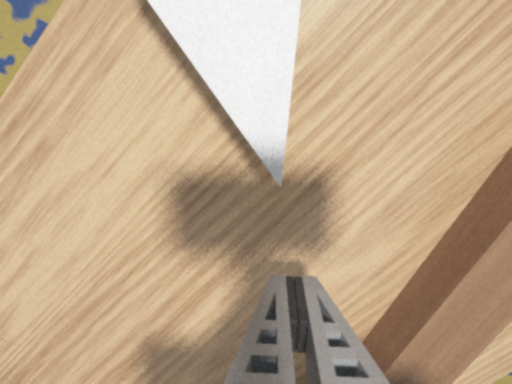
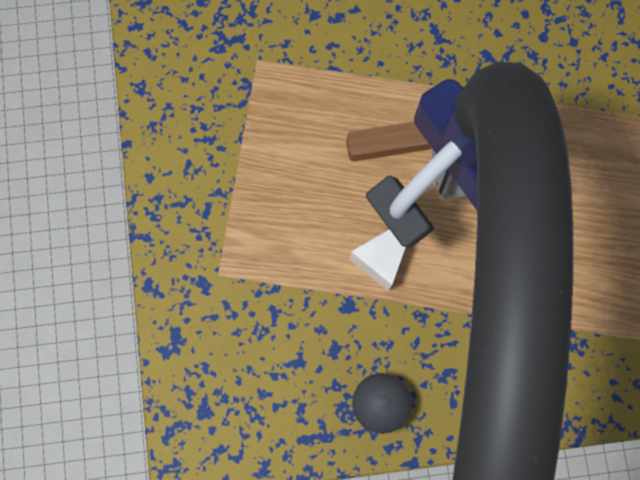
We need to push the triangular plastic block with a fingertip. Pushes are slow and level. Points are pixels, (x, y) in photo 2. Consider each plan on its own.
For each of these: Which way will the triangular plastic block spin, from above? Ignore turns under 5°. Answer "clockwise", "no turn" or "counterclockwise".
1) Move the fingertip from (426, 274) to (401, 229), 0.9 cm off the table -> counterclockwise
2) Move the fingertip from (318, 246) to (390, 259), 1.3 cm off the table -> counterclockwise
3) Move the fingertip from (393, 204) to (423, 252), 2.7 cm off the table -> clockwise
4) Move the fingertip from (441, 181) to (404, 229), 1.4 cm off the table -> no turn
